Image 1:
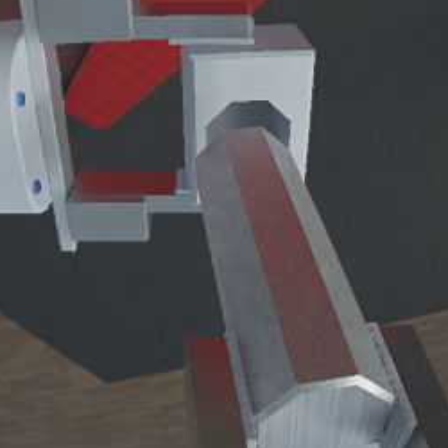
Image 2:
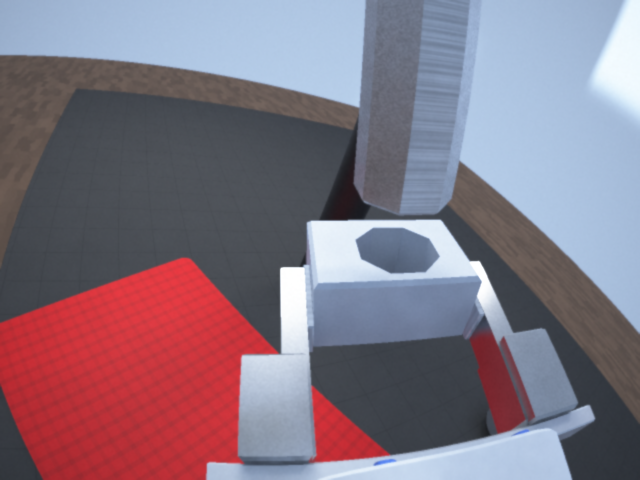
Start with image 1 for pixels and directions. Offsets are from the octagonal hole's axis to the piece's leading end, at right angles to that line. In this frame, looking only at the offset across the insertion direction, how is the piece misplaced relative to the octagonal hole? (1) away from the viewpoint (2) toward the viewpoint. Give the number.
2

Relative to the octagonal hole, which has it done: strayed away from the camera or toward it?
toward

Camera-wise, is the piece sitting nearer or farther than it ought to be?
nearer

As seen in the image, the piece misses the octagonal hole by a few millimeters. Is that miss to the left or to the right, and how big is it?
To the left, 5.0 mm

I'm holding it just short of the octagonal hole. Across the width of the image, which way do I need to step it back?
To the right.

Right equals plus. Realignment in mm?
5.0 mm
